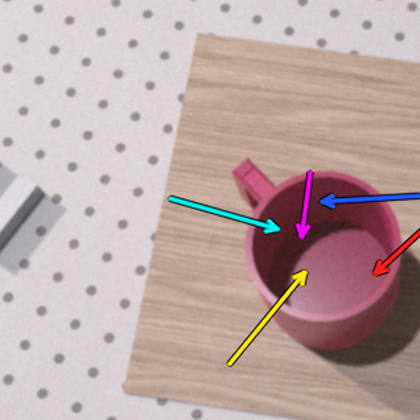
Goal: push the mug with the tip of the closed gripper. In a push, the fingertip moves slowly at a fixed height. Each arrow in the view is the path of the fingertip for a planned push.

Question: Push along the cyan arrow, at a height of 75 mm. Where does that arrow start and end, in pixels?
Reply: From (170, 198) to (277, 228)

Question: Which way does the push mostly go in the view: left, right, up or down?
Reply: right

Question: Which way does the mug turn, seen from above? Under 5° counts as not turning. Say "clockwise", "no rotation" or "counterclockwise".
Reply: no rotation
